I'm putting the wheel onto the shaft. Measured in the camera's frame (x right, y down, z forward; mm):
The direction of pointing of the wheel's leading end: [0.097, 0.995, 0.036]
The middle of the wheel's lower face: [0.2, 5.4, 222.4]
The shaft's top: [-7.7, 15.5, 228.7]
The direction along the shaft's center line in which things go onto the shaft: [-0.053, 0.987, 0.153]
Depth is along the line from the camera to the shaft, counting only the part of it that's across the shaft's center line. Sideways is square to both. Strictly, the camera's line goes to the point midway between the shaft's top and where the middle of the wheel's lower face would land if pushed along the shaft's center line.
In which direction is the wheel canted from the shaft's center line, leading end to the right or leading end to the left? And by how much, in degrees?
8.6° right

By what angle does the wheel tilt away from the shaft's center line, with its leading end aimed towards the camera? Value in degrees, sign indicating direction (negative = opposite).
6.8

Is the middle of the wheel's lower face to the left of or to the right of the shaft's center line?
right

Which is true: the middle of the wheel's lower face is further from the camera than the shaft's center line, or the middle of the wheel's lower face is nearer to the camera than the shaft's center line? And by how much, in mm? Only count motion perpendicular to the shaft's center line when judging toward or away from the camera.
4.7 mm nearer
